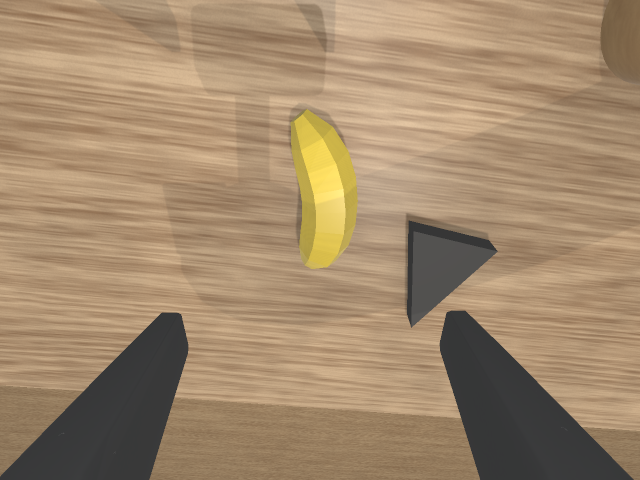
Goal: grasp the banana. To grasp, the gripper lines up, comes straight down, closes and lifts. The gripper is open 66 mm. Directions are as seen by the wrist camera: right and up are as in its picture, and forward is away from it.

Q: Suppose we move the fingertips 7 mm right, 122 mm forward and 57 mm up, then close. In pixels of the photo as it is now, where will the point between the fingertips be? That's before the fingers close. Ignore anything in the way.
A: (329, 180)

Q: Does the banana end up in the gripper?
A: Yes
